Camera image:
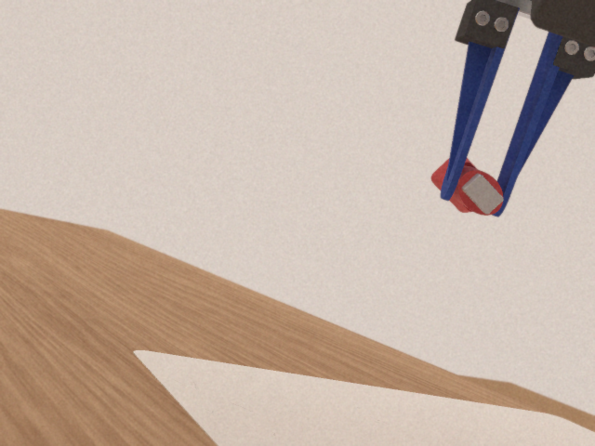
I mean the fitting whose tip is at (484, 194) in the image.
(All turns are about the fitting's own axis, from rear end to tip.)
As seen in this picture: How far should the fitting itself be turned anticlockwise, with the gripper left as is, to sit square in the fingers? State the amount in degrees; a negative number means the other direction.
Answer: +28
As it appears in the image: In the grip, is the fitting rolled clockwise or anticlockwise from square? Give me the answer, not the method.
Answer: clockwise
